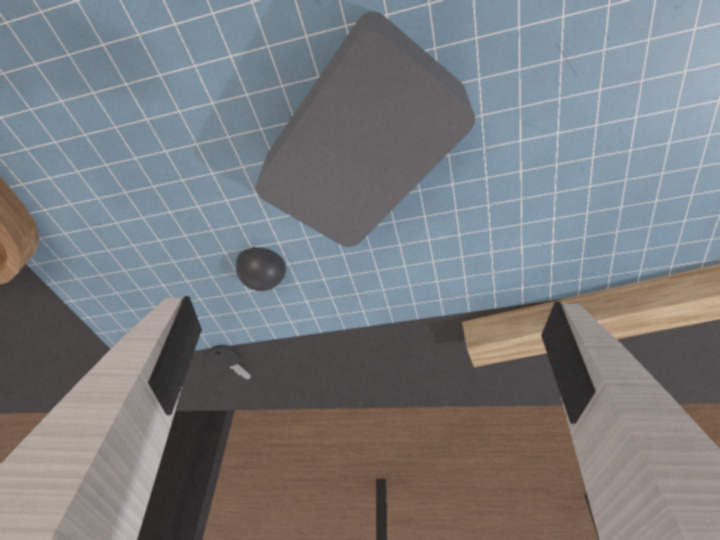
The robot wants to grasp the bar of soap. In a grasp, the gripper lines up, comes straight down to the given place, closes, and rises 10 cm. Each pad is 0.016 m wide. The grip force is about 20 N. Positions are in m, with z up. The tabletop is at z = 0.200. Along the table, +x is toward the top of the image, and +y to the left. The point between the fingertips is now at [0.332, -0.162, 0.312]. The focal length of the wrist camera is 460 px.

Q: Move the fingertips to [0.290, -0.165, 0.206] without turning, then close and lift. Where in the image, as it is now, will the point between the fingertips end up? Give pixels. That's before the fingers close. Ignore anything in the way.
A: [377, 219]

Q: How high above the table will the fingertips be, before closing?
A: 0.006 m

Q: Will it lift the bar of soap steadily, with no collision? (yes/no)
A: no
